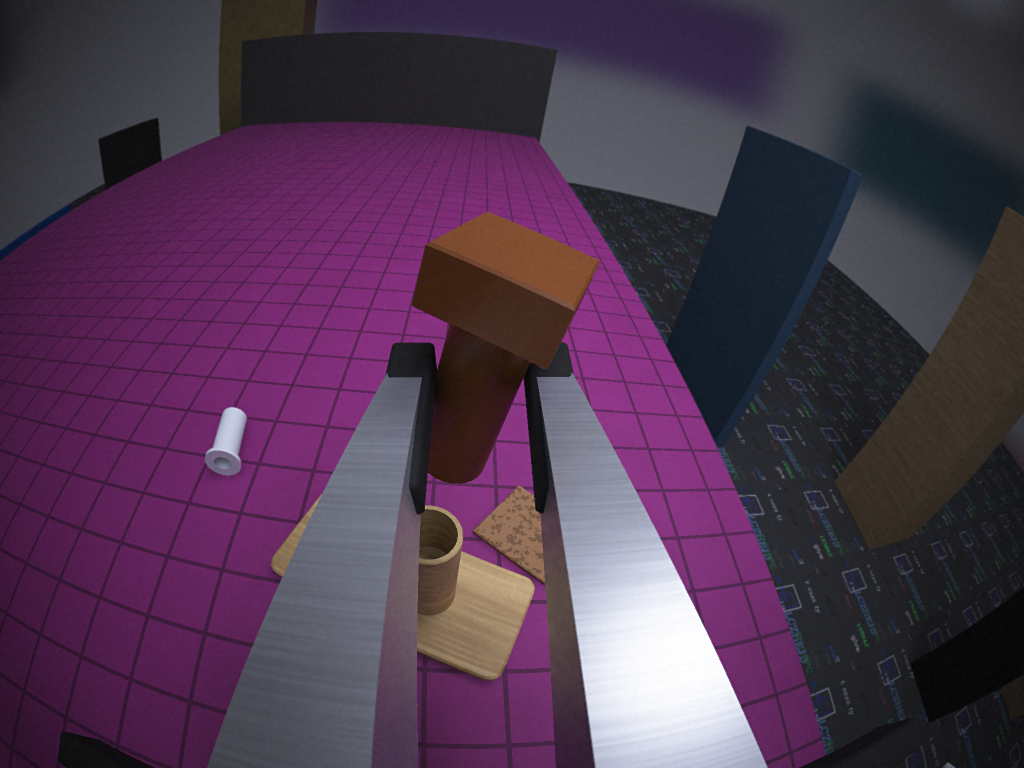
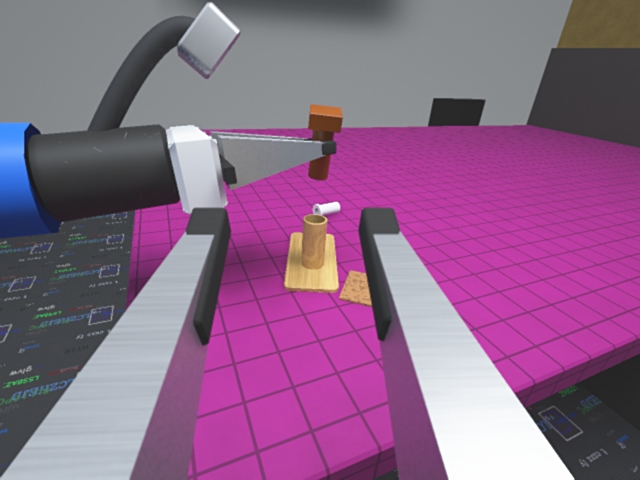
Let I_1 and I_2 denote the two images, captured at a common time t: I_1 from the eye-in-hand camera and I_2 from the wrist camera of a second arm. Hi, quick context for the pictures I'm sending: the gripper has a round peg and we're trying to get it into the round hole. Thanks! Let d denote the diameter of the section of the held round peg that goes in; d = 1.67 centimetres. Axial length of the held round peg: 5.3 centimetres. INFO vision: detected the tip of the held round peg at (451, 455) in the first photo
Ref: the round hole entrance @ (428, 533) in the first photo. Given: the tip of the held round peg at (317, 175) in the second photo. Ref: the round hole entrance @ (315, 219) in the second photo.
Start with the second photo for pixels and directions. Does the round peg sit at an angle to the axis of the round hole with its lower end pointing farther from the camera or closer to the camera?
farther
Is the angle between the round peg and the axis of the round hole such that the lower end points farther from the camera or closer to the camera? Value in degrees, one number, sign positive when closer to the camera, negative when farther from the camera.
-8
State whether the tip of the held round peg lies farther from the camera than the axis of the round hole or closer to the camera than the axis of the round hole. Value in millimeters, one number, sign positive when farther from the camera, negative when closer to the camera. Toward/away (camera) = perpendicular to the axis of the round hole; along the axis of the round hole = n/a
-6
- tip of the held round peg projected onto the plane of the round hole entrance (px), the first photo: (444, 540)
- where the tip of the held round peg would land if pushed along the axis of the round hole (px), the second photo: (315, 221)
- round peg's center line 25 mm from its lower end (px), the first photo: (478, 377)
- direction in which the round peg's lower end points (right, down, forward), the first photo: [-0.31, 0.73, 0.61]
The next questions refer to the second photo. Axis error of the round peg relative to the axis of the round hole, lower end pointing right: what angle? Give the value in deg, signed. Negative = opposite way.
-3
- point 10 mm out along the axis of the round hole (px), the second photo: (315, 208)
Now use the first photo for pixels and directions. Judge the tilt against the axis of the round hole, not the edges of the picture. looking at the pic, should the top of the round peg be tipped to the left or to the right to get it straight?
left
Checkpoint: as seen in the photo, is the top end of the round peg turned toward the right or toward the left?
right
